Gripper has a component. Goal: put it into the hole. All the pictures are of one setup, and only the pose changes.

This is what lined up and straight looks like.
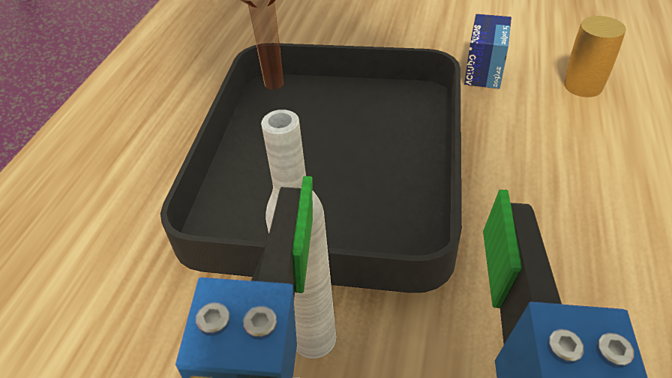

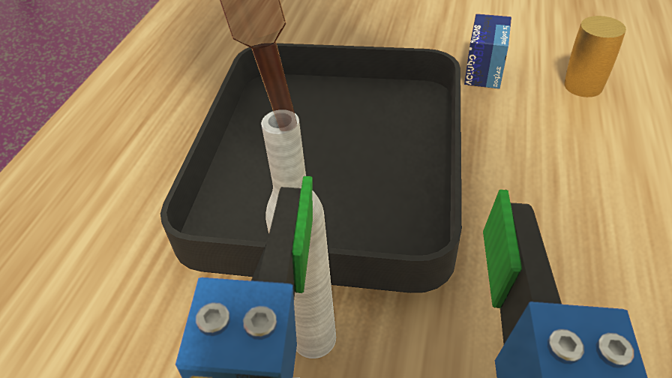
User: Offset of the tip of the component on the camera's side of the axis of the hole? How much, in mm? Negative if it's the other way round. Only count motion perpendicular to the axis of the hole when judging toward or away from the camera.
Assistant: 4.5

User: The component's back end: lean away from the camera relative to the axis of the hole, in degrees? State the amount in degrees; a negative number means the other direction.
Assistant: 15.4

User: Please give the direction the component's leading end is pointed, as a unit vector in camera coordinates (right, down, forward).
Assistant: [0.23, 0.83, 0.52]

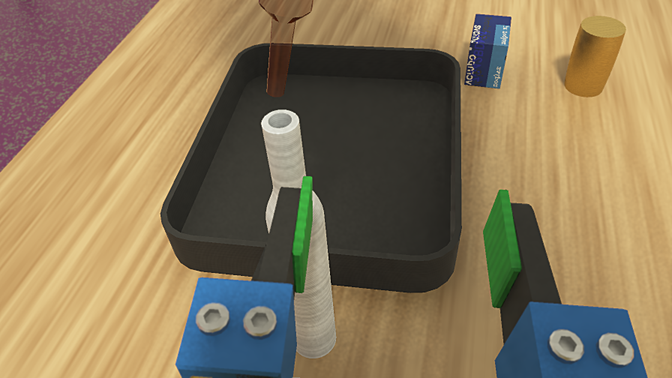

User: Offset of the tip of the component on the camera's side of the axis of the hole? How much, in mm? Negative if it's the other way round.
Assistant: -8.3

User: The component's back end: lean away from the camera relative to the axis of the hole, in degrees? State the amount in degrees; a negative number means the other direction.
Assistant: 0.7

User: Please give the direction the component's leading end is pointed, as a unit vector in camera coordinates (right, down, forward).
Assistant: [-0.17, 0.72, 0.68]

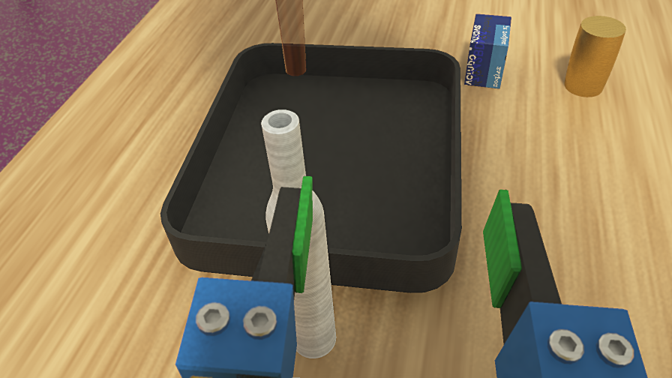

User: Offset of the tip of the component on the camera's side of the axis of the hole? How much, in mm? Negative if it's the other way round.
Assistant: 4.8

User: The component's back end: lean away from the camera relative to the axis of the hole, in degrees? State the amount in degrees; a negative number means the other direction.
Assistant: -2.0

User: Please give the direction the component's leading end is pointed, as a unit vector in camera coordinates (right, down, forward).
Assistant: [0.03, 0.67, 0.74]

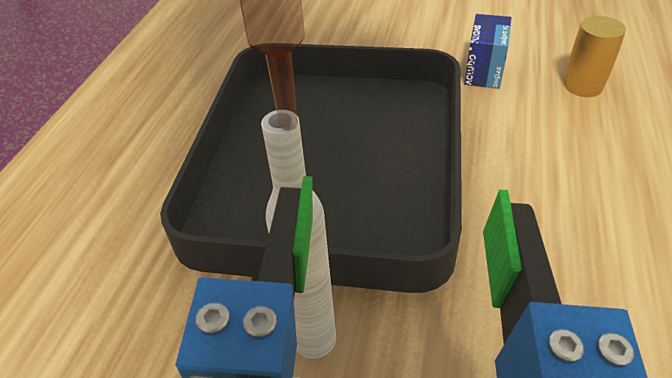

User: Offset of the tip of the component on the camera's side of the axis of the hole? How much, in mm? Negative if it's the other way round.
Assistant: 3.7

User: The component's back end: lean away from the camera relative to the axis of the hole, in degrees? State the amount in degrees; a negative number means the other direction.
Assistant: 0.0

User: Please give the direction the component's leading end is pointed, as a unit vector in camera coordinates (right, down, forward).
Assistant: [0.05, 0.69, 0.72]

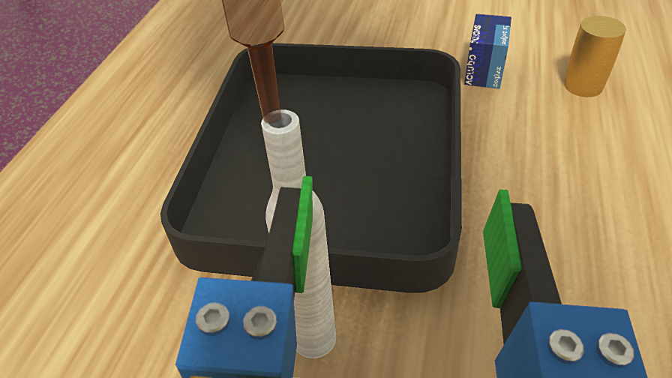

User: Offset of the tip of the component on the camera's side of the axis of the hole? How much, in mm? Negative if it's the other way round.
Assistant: -0.9

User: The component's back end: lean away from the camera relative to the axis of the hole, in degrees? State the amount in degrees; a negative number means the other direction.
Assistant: 2.4

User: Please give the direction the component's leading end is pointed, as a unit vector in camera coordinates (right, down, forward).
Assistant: [0.07, 0.72, 0.69]
